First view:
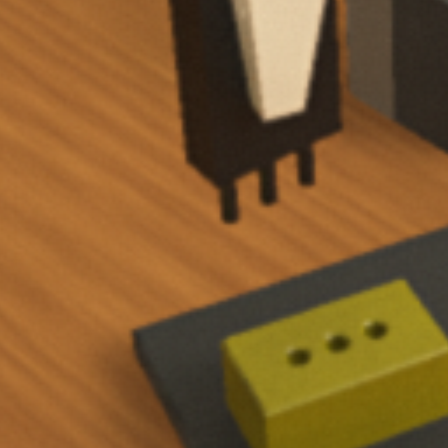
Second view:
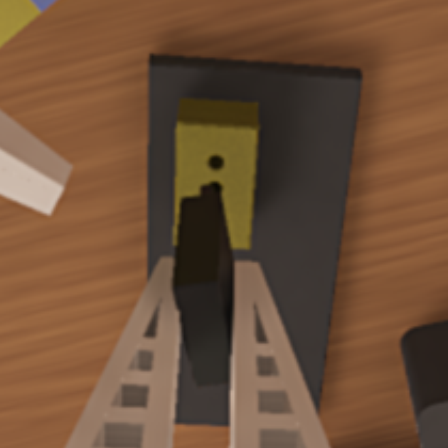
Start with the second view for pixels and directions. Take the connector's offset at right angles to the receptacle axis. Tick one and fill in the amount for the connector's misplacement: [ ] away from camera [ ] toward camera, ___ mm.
Toward camera, 7.4 mm

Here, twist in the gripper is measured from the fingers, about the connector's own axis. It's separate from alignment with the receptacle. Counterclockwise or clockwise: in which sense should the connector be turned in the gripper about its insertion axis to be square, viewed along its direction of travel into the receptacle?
Clockwise

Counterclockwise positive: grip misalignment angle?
+12°

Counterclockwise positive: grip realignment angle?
-12°

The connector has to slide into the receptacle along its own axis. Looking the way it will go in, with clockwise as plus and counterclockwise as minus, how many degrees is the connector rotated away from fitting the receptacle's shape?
-12°

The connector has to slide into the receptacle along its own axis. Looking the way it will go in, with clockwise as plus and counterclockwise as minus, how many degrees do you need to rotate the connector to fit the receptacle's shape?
+12°

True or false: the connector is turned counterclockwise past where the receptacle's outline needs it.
True
